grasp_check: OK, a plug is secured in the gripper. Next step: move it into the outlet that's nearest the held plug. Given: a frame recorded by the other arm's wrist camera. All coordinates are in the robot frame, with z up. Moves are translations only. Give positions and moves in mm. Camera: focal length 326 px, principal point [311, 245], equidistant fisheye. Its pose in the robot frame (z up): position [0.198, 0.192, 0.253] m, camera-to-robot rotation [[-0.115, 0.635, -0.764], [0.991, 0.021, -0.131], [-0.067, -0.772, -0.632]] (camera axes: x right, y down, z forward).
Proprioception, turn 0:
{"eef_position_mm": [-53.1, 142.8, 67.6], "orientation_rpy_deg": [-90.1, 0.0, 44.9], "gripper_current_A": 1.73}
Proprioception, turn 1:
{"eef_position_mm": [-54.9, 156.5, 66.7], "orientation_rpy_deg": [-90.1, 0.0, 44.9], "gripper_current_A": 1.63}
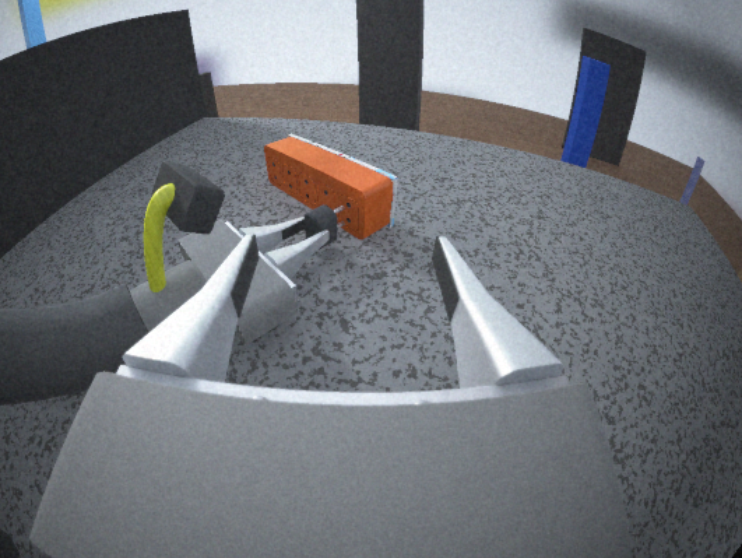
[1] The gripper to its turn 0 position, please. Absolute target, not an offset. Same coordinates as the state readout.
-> [-53.1, 142.8, 67.6]
